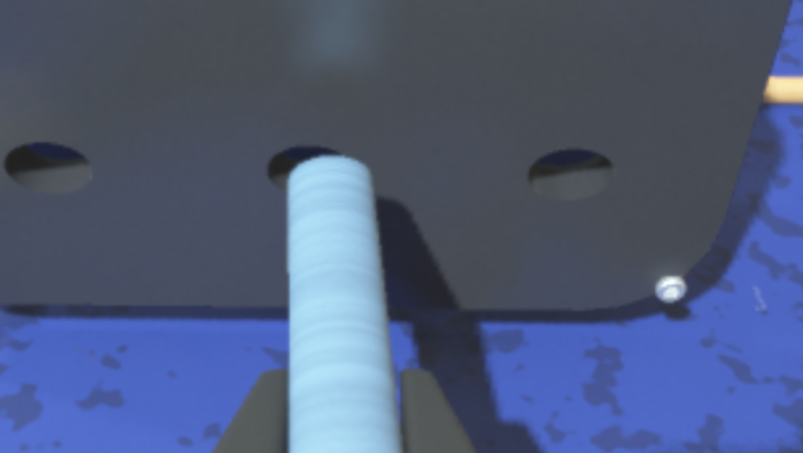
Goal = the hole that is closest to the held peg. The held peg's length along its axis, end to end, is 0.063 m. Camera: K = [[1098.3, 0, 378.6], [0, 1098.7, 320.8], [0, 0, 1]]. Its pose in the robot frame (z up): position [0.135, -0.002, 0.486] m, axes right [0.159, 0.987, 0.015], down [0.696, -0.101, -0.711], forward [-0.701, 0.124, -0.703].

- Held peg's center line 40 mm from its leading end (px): (343, 402)
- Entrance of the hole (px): (310, 171)
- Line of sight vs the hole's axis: 37°
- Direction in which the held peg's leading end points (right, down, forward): [-0.06, -0.64, 0.77]

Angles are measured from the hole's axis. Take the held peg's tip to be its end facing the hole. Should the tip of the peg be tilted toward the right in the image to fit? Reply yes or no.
yes

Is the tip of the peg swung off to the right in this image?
No.

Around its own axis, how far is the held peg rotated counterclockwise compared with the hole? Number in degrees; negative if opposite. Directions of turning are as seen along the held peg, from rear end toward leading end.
+1
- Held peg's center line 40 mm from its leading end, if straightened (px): (317, 426)

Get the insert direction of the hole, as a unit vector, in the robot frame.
[-0.99, 0.16, 0.00]
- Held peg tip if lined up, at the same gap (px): (306, 220)

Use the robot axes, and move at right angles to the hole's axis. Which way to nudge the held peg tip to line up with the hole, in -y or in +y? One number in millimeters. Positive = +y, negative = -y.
-3
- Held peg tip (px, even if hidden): (330, 178)
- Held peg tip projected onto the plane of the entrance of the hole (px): (333, 129)

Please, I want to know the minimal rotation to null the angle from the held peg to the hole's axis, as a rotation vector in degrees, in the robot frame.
[1, 5, -4]
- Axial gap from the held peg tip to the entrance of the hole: 10 mm
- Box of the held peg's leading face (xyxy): [294, 158, 366, 198]

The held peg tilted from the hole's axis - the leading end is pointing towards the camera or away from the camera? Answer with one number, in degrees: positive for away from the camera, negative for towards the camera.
+5

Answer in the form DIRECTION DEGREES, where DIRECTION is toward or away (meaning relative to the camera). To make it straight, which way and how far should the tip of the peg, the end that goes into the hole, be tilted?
toward 5

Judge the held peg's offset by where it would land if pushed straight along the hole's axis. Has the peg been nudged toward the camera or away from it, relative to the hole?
Toward it

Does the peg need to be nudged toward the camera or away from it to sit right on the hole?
Away from it
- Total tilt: 6°
